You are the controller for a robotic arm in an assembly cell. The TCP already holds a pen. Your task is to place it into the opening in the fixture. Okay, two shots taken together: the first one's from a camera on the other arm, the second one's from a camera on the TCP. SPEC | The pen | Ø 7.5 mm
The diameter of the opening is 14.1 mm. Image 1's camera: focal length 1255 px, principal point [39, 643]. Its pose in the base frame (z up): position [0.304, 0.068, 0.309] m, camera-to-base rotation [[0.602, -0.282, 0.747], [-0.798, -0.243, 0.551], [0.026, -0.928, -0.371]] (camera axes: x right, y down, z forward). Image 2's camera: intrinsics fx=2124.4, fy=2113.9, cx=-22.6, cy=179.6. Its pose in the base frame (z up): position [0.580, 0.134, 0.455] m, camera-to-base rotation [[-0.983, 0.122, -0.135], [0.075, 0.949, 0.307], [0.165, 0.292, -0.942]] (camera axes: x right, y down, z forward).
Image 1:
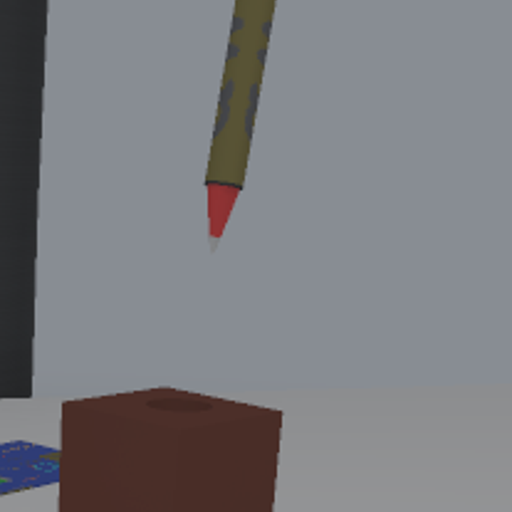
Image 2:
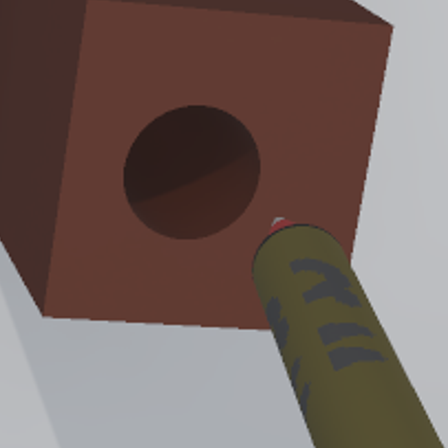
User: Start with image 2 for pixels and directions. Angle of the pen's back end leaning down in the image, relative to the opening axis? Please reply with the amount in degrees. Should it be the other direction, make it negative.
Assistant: -0.6
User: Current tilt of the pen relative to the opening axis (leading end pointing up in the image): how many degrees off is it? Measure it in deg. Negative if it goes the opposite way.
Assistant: -0.6
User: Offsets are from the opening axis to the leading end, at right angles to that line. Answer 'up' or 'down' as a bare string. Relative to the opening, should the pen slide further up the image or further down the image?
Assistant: down
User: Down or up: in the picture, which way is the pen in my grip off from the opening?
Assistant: up
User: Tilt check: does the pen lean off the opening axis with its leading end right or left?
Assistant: right
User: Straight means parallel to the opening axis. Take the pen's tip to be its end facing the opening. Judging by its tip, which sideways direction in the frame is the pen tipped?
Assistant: Right
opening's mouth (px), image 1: [179, 405]
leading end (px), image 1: [212, 253]
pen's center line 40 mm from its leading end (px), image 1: [249, 34]
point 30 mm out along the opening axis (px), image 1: [189, 254]
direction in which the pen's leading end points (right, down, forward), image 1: [-0.14, 0.96, 0.25]
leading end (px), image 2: [278, 221]
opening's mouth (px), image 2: [192, 173]
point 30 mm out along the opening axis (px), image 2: [282, 272]
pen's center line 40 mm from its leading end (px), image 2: [357, 401]
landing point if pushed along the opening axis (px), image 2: [186, 126]
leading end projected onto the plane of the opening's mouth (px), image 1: [200, 408]
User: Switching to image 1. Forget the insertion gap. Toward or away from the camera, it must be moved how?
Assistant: Away from the camera
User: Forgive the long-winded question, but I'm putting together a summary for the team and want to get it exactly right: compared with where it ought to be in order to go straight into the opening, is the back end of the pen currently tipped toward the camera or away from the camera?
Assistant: Away
